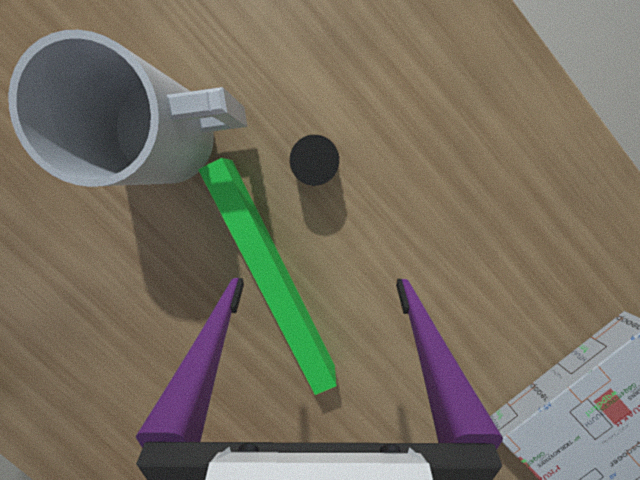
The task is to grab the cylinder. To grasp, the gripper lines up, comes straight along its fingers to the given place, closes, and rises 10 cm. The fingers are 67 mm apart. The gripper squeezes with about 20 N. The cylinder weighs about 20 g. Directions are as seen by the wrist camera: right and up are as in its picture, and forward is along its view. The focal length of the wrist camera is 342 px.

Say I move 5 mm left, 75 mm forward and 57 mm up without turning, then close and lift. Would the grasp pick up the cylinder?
No
